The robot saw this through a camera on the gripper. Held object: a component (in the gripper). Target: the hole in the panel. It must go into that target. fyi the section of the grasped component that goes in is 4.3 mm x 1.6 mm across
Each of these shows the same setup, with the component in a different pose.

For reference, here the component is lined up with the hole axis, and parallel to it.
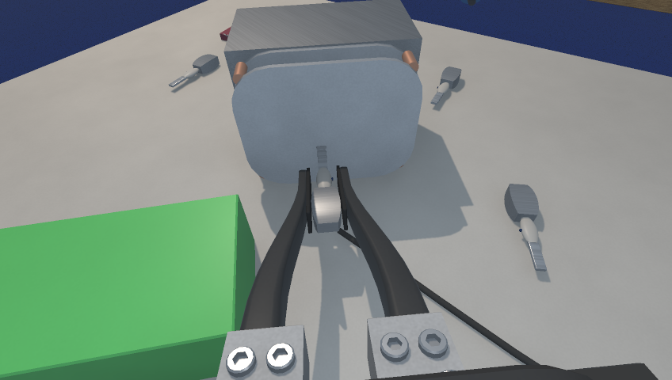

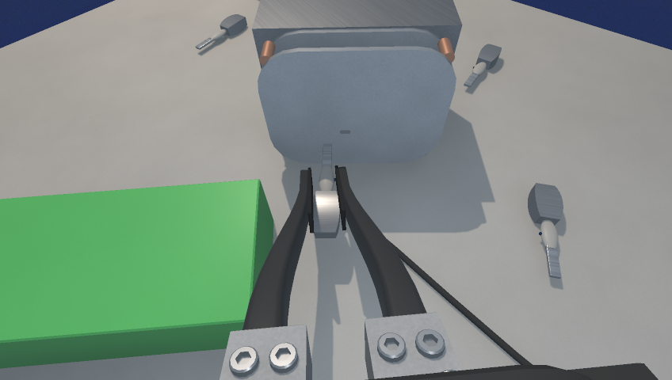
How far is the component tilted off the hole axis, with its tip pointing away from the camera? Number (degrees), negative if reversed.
-6

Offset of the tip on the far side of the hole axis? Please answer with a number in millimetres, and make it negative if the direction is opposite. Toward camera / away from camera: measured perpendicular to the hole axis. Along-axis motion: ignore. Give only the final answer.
2.0
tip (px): (327, 144)

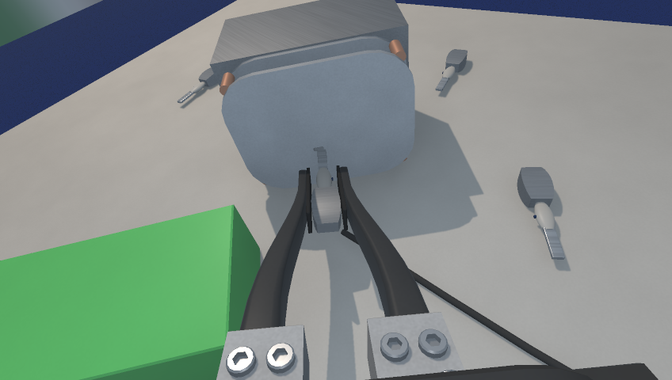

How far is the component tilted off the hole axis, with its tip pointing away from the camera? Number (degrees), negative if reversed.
0

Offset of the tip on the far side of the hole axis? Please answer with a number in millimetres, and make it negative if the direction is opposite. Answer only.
1.1
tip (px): (321, 150)

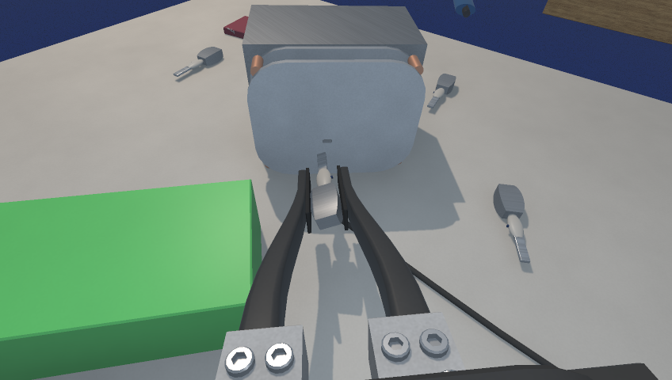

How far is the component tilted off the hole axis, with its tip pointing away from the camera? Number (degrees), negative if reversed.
7

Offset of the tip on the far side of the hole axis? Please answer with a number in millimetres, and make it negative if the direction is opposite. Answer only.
-2.2
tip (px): (321, 154)

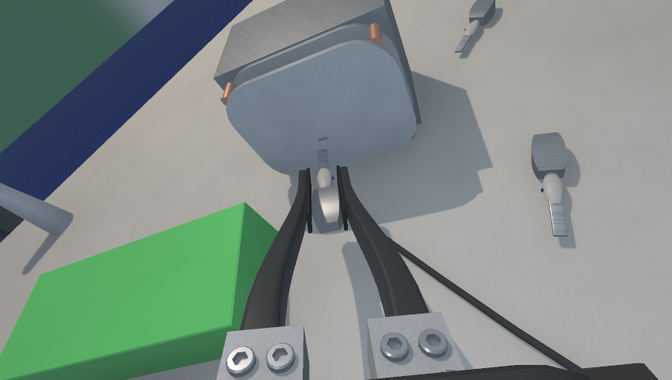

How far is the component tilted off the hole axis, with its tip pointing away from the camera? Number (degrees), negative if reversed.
6

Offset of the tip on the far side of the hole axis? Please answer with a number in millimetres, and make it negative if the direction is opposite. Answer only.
-2.3
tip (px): (322, 150)

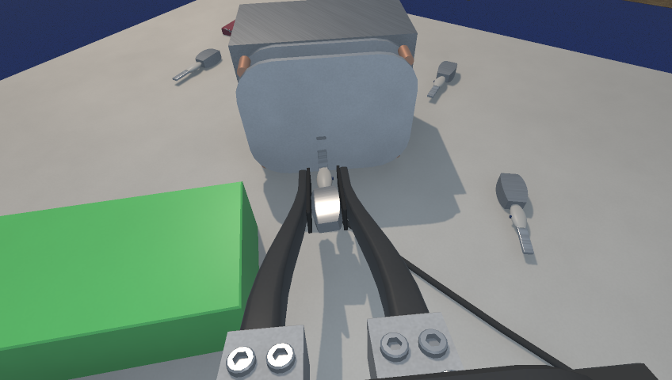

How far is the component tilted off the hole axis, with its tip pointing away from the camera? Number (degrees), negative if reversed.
1

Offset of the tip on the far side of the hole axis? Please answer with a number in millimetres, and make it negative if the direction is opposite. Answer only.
-1.7
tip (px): (322, 151)
